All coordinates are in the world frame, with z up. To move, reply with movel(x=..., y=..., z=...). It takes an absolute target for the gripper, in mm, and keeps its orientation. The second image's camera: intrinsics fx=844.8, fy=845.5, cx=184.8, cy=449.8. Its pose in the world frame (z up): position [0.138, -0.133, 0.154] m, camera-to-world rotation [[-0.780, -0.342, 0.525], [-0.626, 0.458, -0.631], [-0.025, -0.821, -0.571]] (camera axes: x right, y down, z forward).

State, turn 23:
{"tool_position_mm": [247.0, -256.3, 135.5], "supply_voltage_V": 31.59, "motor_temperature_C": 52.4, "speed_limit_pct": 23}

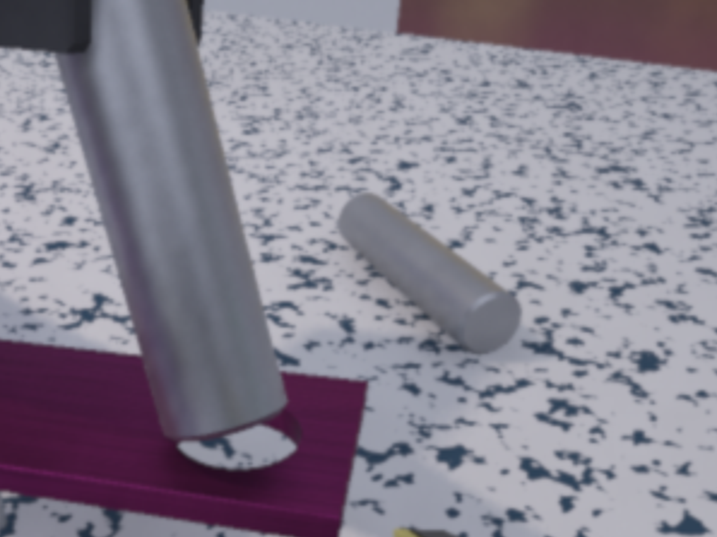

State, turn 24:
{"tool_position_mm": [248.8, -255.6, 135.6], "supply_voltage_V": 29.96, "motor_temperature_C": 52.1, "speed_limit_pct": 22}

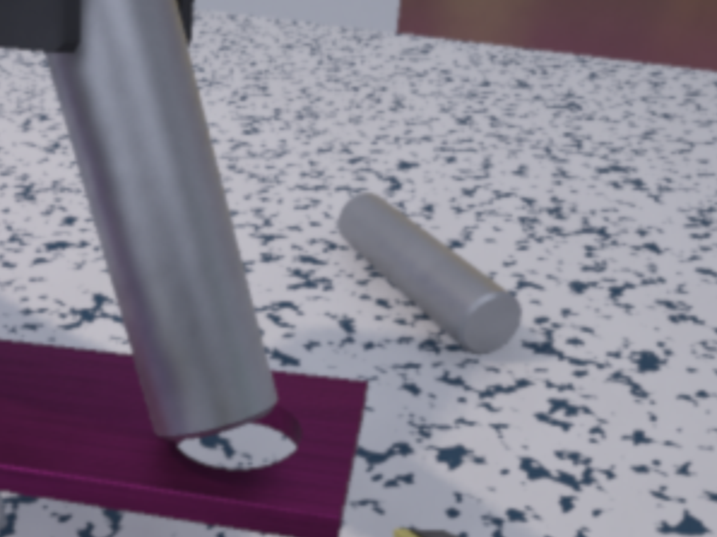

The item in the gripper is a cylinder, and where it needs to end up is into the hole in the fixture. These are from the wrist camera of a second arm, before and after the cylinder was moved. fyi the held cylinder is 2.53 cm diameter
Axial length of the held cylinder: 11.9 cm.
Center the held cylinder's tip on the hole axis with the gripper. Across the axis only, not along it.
movel(x=248.1, y=-261.4, z=135.6)
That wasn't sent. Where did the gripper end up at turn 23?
[247.0, -256.3, 135.5]
